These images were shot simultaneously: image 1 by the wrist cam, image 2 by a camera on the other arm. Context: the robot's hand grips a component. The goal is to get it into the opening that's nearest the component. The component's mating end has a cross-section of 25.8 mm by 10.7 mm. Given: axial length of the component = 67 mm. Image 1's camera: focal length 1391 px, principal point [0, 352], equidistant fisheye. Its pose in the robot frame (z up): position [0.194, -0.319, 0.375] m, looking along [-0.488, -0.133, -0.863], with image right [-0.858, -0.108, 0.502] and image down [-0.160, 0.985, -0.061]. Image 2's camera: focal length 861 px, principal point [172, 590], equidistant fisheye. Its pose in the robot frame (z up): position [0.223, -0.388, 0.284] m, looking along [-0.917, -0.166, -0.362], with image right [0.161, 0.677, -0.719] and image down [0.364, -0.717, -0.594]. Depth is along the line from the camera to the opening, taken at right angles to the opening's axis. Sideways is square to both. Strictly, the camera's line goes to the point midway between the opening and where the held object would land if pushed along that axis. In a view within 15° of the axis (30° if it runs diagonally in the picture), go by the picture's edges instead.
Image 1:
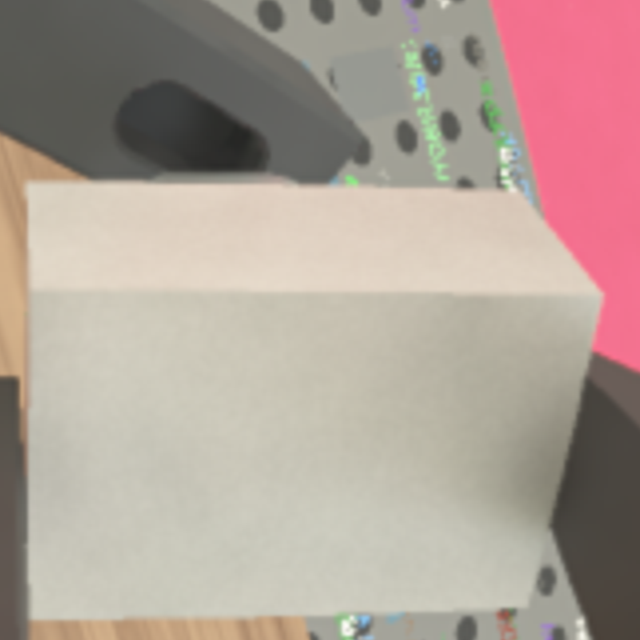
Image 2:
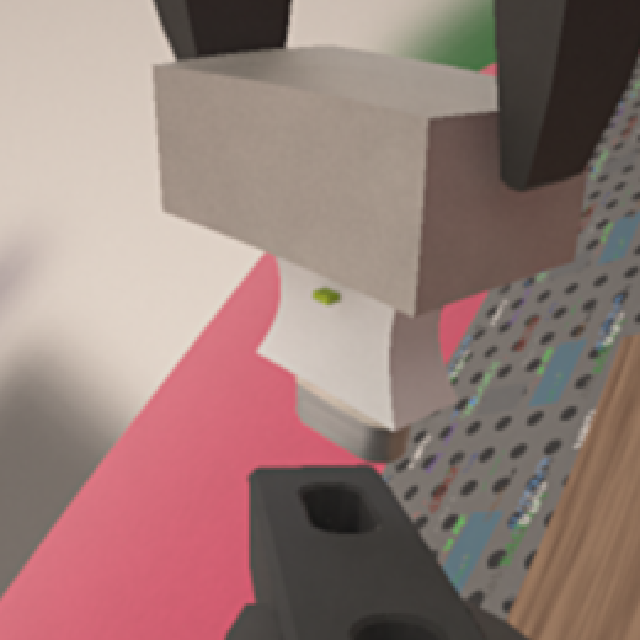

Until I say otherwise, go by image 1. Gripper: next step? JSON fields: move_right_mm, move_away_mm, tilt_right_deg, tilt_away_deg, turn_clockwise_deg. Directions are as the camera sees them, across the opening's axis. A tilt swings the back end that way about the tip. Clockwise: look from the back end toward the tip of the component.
{"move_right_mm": 1.9, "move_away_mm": -0.8, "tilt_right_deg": 6, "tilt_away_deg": 16, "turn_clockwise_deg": 35}
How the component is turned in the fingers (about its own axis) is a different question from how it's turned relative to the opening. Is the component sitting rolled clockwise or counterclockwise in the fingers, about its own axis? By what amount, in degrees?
Clockwise, 3 deg
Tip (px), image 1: [220, 206]
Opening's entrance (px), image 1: [193, 143]
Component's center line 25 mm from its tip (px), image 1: [246, 283]
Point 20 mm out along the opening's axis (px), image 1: [241, 215]
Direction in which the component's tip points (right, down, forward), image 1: [0.00, -0.49, 0.87]
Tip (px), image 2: [350, 431]
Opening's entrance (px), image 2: [338, 505]
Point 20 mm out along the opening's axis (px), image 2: [340, 405]
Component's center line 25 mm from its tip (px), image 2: [358, 311]
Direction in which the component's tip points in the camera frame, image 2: [0.06, 0.73, 0.68]
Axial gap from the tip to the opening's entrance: 14.9 mm
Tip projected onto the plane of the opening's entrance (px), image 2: [348, 505]
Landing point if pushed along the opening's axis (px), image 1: [185, 153]
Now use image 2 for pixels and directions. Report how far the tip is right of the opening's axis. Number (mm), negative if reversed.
2.0
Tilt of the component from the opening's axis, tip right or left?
Left
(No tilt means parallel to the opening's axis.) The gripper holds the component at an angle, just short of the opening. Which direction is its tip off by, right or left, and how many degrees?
Left, 2 degrees
